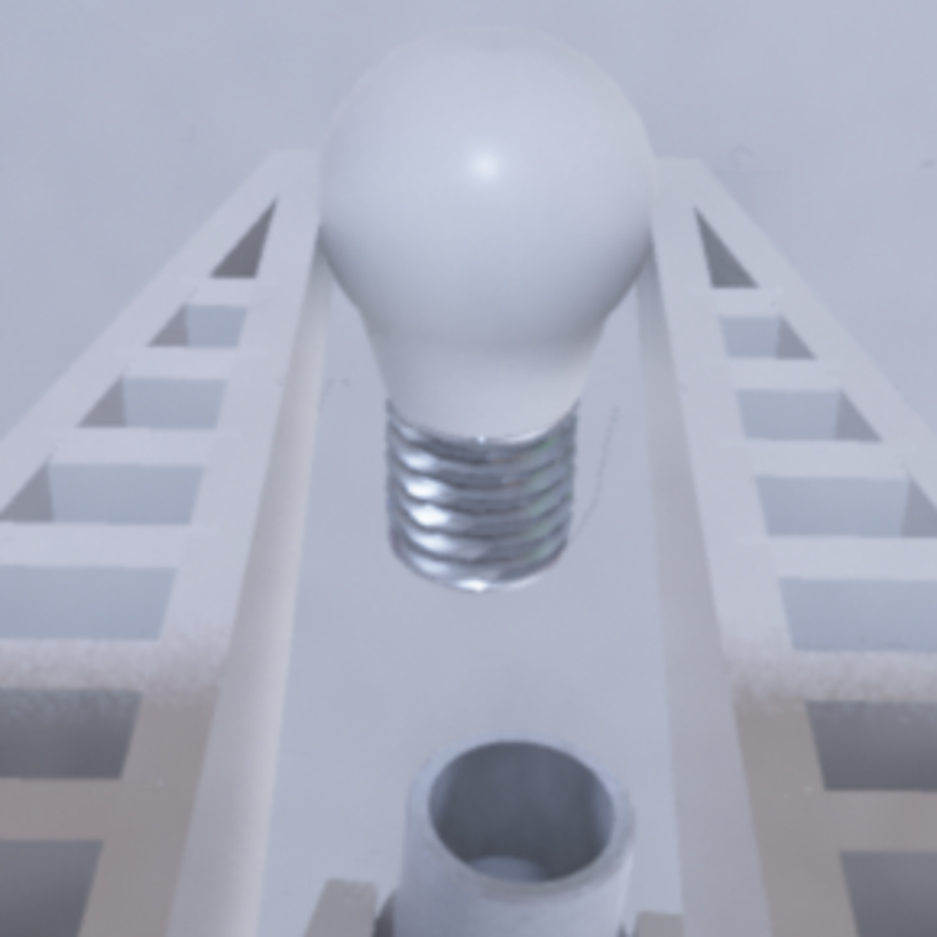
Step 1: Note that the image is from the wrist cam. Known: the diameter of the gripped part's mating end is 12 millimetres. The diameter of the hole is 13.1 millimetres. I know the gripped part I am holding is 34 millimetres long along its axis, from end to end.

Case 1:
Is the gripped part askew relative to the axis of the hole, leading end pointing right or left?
right

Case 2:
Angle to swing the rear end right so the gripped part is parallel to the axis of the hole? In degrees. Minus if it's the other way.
+4.2

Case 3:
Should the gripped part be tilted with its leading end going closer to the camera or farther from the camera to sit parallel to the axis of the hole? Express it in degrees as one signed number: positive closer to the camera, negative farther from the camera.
-0.2
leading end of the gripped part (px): [479, 536]
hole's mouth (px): [521, 809]
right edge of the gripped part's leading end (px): [569, 542]
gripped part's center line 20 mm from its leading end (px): [484, 266]
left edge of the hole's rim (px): [428, 796]
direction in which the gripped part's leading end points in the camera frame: [-0.03, 0.87, 0.49]
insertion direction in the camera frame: [-0.10, 0.86, 0.50]
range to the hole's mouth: 14.7 cm
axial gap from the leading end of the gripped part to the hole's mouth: 23 mm
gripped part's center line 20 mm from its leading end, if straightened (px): [509, 269]
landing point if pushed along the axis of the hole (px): [448, 801]
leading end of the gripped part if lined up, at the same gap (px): [558, 545]
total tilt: 4.2°
